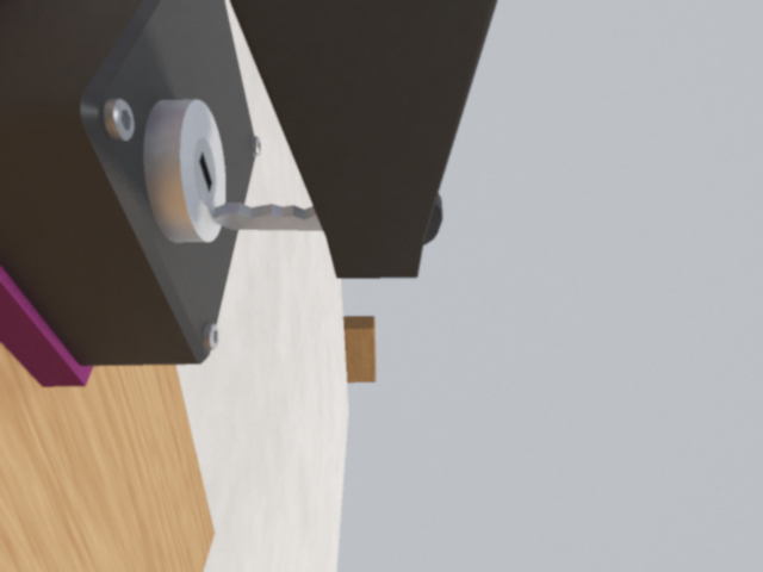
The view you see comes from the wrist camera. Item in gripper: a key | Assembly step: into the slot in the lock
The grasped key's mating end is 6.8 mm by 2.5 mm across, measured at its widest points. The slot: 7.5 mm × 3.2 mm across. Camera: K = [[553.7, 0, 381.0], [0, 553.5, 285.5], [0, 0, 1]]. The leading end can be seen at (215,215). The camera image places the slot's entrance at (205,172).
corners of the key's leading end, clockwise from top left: (214,207), (216,212), (215,223), (213,218)
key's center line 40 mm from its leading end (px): (415,219)
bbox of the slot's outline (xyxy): [198, 151, 212, 193]
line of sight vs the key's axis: 78°
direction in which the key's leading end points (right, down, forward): [-1.00, -0.01, -0.08]
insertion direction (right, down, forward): [-1.00, 0.01, 0.01]

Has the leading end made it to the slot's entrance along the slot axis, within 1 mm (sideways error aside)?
yes
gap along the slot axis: 0.3 mm
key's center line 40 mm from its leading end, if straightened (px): (417,212)

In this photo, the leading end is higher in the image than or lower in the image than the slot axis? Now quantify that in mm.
lower, 8.3 mm

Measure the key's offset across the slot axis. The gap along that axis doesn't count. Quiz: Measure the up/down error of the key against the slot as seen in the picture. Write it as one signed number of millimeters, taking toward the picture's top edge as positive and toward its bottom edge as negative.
-8.3 mm

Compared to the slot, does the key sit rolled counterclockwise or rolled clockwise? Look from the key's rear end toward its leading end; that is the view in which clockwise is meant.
counterclockwise

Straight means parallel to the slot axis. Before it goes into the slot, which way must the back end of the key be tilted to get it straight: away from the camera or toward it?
The back end must be tilted 5° toward the camera.

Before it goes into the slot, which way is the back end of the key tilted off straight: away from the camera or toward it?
The back end is tilted 5° away from the camera.

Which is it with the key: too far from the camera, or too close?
Too far from the camera, 3.4 mm.

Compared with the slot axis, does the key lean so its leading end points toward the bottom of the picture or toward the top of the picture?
up

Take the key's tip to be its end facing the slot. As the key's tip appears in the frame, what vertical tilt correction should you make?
Tip tilted down
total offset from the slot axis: 8.9 mm
